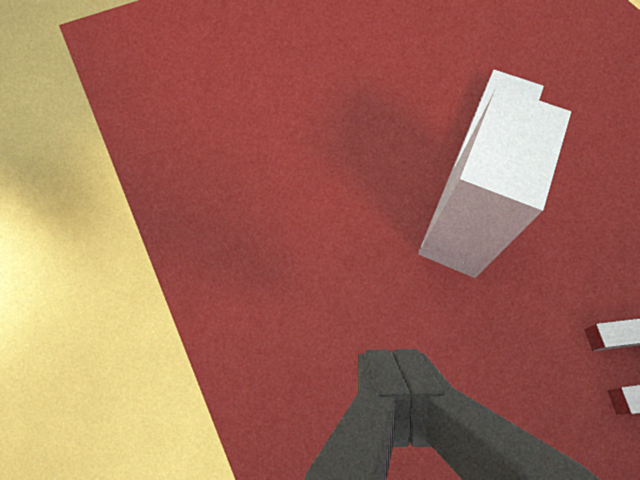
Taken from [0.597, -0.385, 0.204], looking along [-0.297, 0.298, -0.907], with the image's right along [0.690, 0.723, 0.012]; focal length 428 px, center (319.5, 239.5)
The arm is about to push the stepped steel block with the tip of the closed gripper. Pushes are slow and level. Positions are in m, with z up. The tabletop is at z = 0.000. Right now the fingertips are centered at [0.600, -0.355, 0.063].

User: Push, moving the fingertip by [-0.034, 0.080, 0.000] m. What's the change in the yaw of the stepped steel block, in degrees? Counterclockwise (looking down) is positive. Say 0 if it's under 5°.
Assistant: -6
